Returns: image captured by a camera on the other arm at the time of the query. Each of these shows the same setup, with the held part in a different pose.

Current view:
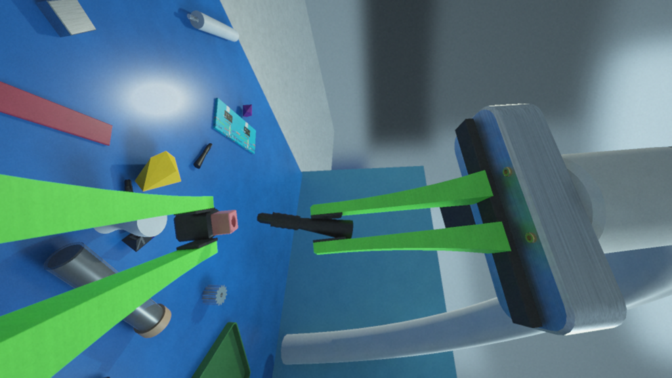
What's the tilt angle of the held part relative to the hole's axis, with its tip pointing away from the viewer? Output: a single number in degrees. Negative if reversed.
-5
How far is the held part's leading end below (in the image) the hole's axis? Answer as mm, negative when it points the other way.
-0.8
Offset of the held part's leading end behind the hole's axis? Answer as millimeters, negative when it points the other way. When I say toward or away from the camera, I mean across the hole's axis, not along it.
4.9
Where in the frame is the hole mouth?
[233, 221]
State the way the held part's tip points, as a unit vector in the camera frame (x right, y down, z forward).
[-0.97, -0.17, -0.16]

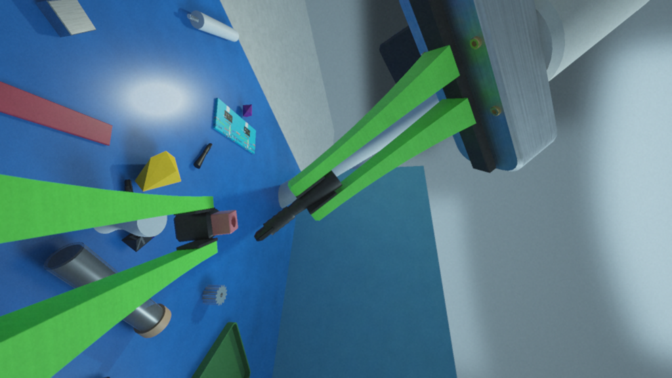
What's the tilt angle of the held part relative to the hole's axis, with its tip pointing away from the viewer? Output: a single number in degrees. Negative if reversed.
5
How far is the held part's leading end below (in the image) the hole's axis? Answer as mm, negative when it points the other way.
9.3
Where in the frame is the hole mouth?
[233, 221]
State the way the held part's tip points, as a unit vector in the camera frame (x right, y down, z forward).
[-0.79, 0.61, -0.07]

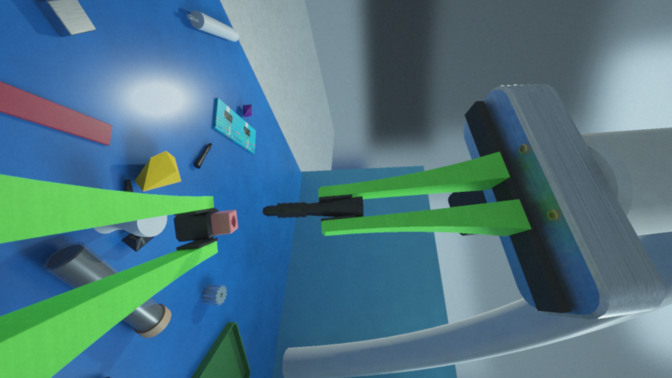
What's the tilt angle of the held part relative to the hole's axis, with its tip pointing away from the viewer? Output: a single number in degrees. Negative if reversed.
6
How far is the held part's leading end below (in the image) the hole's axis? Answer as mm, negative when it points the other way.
-3.5
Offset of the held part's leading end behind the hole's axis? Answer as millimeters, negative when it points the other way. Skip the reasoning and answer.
2.0
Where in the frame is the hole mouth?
[233, 221]
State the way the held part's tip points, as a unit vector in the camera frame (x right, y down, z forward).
[-1.00, 0.04, 0.00]

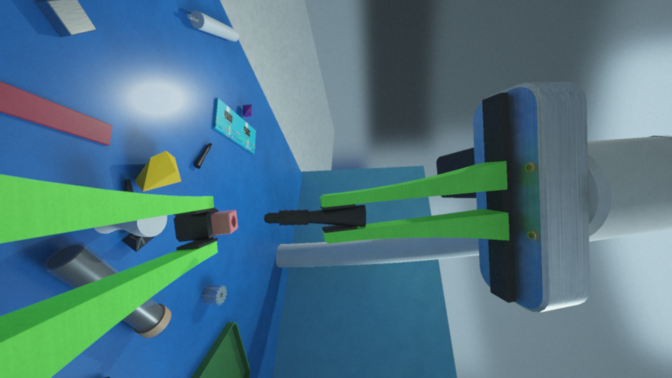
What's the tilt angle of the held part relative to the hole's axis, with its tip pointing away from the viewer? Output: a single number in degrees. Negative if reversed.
1
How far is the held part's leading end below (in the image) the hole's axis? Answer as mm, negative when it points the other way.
0.0
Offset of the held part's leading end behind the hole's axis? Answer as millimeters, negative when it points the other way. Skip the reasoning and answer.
-0.2
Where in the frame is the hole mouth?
[233, 221]
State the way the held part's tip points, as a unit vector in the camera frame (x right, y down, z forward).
[-1.00, 0.02, -0.07]

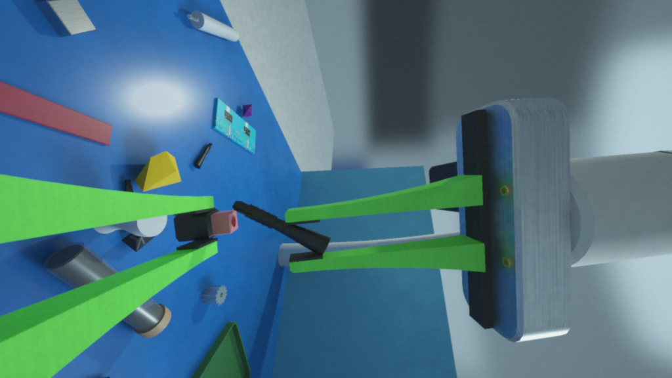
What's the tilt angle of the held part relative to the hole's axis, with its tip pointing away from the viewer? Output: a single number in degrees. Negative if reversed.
-4
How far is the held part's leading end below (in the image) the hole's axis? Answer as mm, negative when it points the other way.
-8.2
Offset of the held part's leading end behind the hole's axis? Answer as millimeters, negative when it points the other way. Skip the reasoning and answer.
-0.7
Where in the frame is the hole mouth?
[233, 221]
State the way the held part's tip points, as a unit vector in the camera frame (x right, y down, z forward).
[-0.89, -0.45, -0.11]

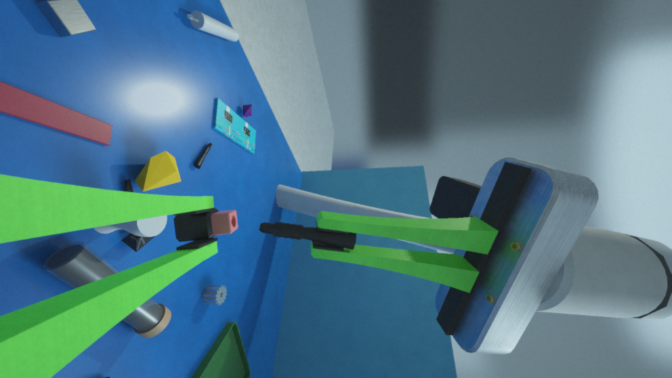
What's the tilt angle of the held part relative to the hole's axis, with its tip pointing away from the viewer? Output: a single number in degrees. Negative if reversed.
-9
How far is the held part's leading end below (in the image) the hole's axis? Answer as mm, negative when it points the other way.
4.0
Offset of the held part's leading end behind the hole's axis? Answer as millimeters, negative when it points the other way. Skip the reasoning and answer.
2.7
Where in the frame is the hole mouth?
[233, 221]
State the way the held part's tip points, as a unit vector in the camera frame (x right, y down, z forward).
[-0.96, -0.17, -0.22]

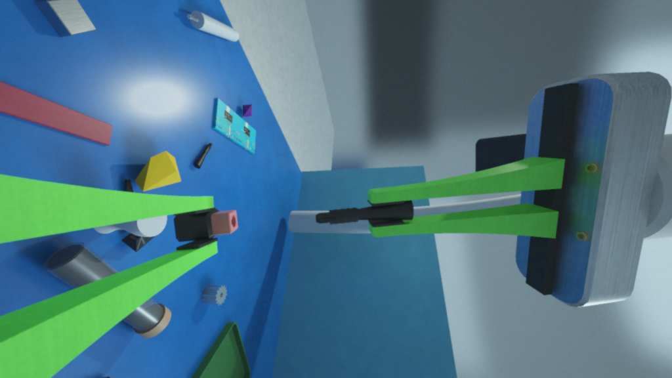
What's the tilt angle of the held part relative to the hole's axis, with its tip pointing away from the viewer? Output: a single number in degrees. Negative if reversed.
0
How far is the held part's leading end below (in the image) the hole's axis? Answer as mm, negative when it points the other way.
2.6
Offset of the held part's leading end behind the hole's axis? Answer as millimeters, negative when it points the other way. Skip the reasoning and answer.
0.6
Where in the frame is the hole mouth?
[233, 221]
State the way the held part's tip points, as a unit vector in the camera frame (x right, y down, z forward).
[-0.99, 0.09, -0.10]

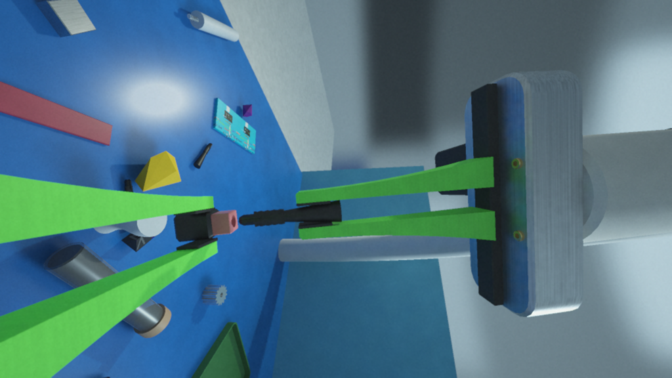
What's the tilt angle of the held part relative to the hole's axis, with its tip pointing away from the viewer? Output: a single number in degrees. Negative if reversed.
0
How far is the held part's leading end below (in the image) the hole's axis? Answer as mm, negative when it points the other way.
0.0
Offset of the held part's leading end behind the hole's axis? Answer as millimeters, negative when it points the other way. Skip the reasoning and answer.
0.0
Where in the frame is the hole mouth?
[233, 221]
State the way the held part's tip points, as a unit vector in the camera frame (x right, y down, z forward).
[-0.99, 0.09, -0.10]
